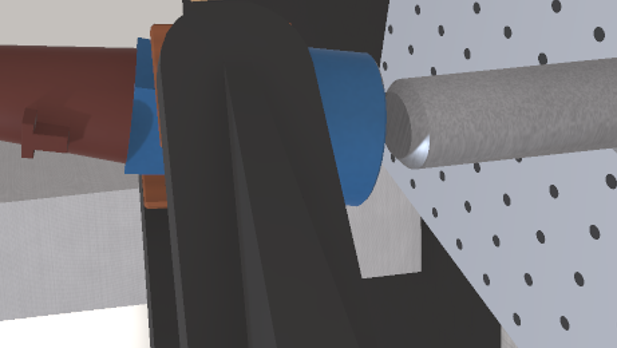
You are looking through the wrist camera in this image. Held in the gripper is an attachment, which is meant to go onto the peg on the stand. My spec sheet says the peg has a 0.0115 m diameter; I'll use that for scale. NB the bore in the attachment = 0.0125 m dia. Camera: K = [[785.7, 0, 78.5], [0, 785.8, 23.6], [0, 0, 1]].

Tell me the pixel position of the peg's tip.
(394, 125)
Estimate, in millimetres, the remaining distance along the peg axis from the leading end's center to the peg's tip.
5 mm
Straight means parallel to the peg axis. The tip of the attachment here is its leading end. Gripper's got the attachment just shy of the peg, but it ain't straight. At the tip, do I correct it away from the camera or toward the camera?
Away
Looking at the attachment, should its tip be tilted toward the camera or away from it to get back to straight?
away
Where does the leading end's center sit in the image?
(360, 128)
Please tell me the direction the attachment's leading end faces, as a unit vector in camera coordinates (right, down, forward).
[0.99, 0.10, -0.05]
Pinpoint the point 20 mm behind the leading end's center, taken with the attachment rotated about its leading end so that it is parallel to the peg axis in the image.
(204, 144)
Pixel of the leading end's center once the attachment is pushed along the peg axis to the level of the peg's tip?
(396, 125)
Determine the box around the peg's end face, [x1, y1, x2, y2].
[379, 91, 411, 158]
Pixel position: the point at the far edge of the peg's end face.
(380, 126)
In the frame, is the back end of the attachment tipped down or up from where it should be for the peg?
up
